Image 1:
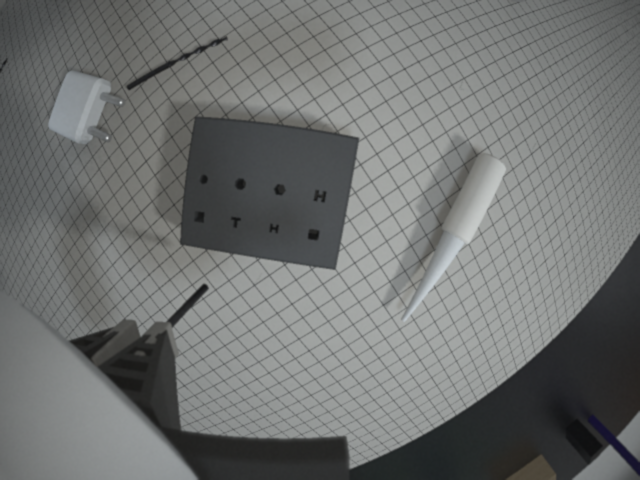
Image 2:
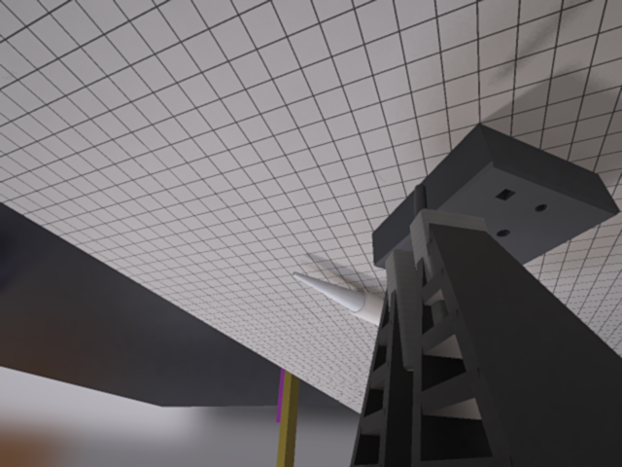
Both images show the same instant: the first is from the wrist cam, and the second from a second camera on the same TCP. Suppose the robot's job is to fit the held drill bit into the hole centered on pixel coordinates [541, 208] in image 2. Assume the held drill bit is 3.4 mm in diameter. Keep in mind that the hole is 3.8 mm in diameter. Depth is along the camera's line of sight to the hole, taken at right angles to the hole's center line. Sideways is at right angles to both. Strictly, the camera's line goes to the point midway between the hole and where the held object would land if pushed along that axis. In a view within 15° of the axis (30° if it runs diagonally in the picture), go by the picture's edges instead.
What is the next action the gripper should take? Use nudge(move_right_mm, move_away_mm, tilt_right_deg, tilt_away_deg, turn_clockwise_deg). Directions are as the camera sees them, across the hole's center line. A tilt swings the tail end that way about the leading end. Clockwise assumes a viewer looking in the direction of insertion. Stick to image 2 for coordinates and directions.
nudge(31.0, 31.3, -1, 24, 0)
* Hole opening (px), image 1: (203, 179)
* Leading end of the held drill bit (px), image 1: (206, 286)
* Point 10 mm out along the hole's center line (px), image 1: (193, 179)
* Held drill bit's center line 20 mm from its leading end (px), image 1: (177, 315)
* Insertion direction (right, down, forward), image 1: [-0.04, -0.21, 0.98]
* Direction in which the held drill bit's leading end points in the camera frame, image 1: [0.27, -0.45, 0.85]
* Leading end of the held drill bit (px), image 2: (420, 188)
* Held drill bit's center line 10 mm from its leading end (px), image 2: (420, 203)
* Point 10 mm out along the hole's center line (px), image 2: (552, 232)
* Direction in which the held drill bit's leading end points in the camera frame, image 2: [0.24, -0.53, 0.81]
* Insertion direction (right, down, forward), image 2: [0.05, -0.81, 0.58]
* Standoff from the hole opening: 3 mm
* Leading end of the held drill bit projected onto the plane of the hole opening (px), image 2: (418, 181)
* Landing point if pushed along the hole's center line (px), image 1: (208, 283)
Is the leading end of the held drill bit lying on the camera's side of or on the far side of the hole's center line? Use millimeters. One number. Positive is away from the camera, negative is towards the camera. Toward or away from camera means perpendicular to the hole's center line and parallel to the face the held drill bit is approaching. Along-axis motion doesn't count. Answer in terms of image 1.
20
